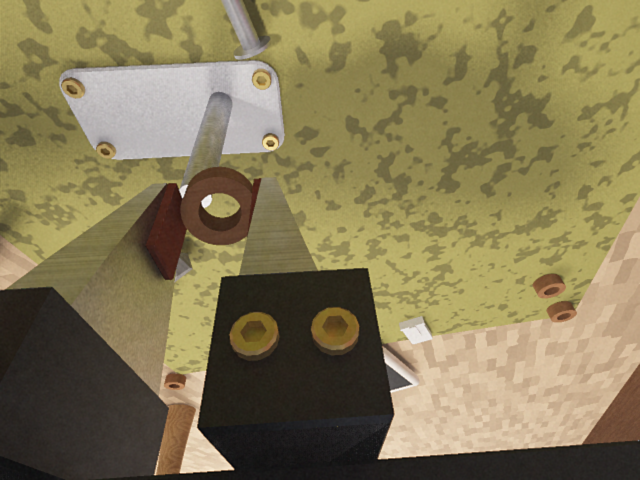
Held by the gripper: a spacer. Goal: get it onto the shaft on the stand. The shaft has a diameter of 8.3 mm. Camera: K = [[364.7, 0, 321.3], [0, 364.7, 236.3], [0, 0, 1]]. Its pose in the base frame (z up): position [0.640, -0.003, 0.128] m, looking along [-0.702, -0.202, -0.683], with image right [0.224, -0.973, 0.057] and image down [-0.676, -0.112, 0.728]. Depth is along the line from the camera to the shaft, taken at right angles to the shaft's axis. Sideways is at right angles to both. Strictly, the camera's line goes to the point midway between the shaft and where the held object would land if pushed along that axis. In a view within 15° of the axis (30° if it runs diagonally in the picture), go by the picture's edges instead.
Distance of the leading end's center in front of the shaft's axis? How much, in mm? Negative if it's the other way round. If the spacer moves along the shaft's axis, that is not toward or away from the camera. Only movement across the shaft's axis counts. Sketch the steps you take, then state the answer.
Leading end at (221, 199), shaft at (194, 196)
Gap along the axis ≈ 8.4 mm
Pushed straight on, it lands at (225, 177)
Its miss has a component of 26.2 px toward the viewer
Scale that way ≈ 2.97 px/mm
Offset = 26.2 / 2.97 = 8.8 mm
So: 8.8
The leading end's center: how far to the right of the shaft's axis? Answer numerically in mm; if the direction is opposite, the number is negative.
6.2
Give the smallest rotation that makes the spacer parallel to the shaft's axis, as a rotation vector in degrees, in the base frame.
[-4, -20, 0]
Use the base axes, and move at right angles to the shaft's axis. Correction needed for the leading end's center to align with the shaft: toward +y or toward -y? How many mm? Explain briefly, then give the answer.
Move to the right ≈ -6.2 mm, along [-0.16, -0.99, 0.00]
Move away from the viewer ≈ 8.8 mm, along [-0.99, 0.16, 0.00]
y: -6.2 × -0.99 + 8.8 × 0.16 = 7.5 mm
So: 7.5 mm +y
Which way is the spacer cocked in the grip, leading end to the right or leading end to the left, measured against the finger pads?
left
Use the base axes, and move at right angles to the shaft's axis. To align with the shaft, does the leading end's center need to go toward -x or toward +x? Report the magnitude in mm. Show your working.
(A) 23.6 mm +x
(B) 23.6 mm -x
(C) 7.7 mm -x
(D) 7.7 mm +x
Move to the right ≈ -6.2 mm, along [-0.16, -0.99, 0.00]
Move away from the viewer ≈ 8.8 mm, along [-0.99, 0.16, 0.00]
x: -6.2 × -0.16 + 8.8 × -0.99 = -7.7 mm
So: C
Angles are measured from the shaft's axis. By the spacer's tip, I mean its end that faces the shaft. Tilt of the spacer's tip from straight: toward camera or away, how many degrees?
Away, 20°
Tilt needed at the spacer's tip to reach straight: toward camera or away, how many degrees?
Toward, 20°
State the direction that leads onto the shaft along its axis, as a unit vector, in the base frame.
[0.00, 0.00, -1.00]
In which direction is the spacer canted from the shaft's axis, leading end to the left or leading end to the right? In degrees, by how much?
1° left
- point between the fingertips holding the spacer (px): (220, 197)
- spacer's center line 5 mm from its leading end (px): (220, 208)
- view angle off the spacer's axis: 22°
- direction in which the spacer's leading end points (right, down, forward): [-0.20, -0.47, 0.86]
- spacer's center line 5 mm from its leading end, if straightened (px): (218, 214)
